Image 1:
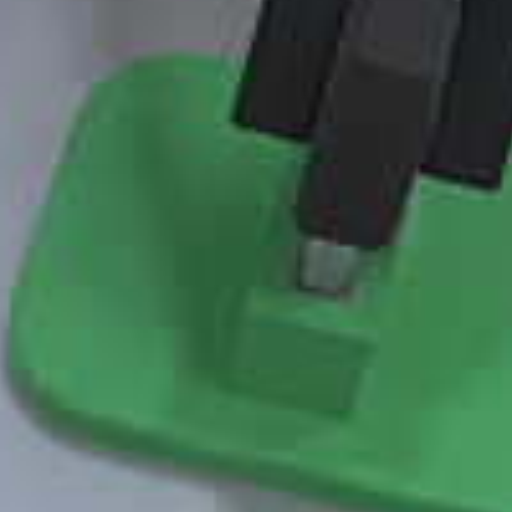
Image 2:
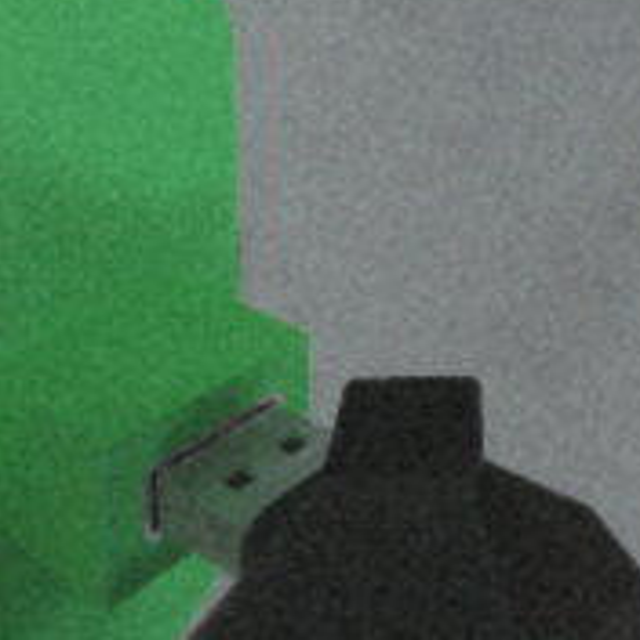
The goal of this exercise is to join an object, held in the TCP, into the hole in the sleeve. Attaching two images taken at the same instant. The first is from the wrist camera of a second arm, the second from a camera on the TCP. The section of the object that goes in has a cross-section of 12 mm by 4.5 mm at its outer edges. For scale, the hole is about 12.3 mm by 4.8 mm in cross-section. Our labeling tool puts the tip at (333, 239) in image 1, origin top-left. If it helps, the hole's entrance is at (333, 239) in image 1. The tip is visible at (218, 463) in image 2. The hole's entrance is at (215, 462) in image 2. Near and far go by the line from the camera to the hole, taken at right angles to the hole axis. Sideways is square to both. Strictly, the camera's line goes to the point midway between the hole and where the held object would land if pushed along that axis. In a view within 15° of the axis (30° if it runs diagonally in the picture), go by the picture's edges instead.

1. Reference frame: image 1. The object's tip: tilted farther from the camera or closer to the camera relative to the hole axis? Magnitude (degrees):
0 degrees

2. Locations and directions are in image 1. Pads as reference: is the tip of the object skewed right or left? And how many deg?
0 degrees

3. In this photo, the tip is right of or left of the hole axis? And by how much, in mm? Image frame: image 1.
0 mm
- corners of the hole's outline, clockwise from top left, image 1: (323, 181), (371, 193), (344, 299), (294, 286)
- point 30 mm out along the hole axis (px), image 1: (381, 54)
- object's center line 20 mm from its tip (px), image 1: (371, 122)
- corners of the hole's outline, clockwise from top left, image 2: (149, 474), (274, 397), (275, 452), (150, 534)
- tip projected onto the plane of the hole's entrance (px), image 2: (216, 462)
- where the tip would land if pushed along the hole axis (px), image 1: (332, 240)
